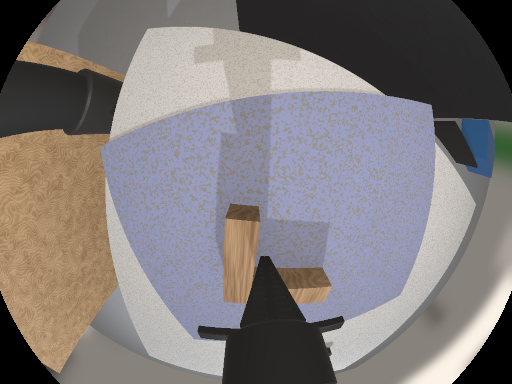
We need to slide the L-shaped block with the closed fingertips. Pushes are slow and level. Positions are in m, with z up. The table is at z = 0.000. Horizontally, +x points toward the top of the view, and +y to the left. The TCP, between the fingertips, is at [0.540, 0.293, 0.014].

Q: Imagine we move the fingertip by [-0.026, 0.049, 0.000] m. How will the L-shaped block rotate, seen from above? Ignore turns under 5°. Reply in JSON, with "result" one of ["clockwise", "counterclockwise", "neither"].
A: {"result": "counterclockwise"}
